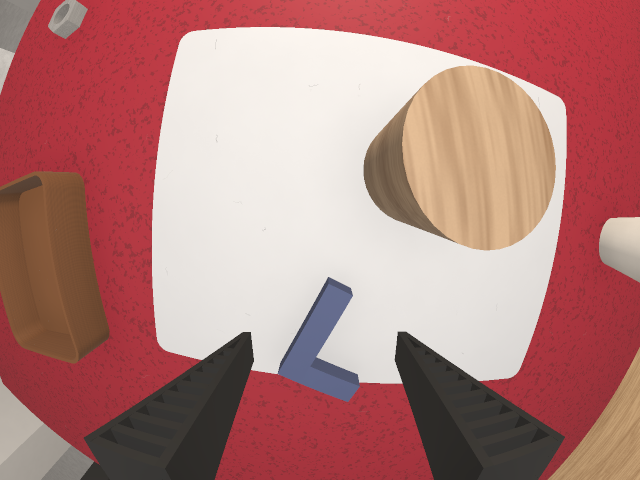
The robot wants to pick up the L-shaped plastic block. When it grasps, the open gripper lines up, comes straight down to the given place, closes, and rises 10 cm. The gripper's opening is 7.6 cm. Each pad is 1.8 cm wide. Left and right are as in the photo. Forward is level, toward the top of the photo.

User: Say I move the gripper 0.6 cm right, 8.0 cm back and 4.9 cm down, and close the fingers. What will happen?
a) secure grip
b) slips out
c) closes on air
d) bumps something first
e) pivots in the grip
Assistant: b

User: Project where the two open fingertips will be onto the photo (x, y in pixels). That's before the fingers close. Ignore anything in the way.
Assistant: (283, 400) and (379, 399)

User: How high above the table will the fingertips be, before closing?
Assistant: 0.6 cm
